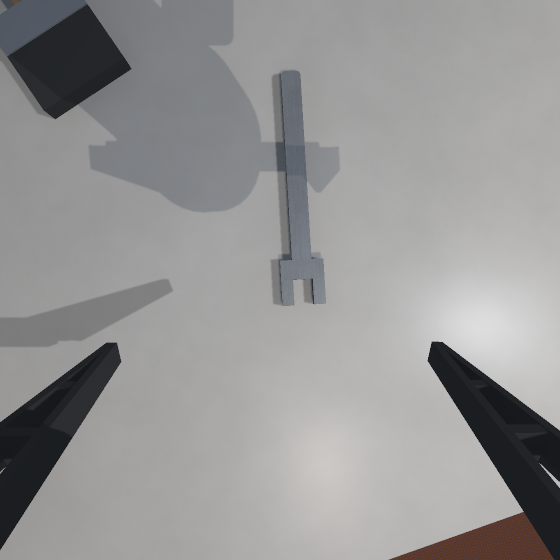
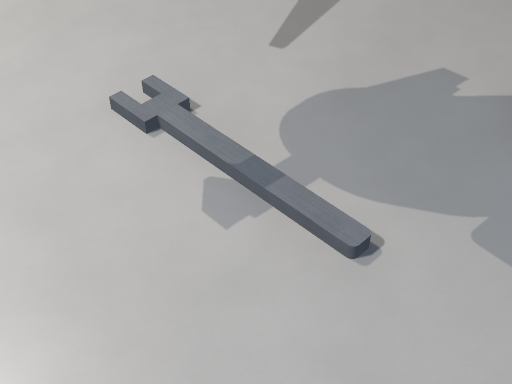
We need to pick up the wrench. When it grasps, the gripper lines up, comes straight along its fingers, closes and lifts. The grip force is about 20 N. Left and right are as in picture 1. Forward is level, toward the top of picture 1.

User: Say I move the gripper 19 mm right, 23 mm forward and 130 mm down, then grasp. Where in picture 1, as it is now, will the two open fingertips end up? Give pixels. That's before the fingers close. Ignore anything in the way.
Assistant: [233, 283] and [370, 283]

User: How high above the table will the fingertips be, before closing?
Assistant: 6 mm

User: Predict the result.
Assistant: It's held firmly, and lifts cleanly.
